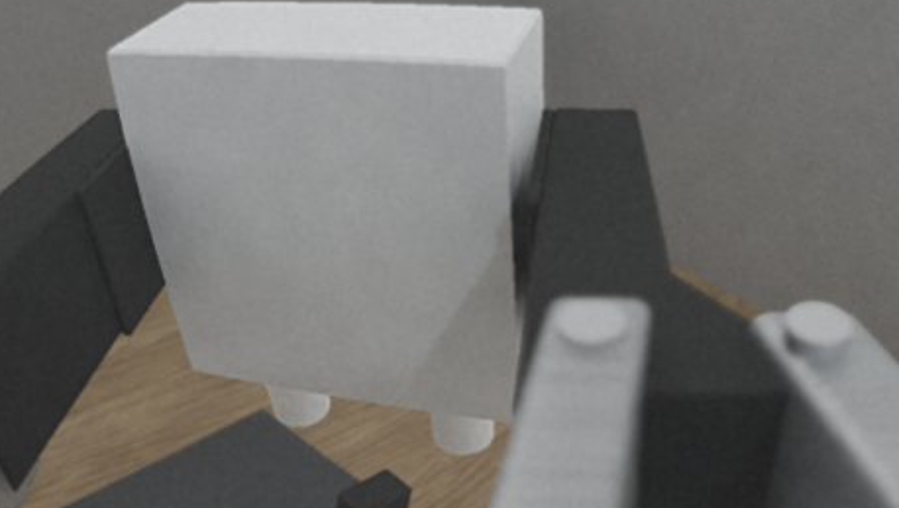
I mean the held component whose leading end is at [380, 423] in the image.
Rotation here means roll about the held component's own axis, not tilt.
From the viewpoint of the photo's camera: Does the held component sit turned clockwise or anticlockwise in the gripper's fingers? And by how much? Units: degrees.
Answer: 7.3° clockwise

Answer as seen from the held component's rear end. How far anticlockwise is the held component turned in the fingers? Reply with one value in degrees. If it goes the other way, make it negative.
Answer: -7.3
